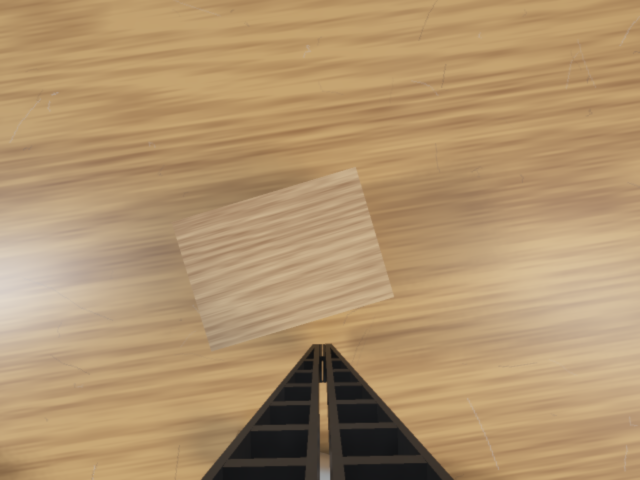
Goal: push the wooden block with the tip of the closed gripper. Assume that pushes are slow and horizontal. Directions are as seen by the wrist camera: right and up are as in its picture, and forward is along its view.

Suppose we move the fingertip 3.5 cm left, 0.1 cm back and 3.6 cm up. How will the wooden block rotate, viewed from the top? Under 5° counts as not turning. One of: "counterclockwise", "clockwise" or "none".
clockwise
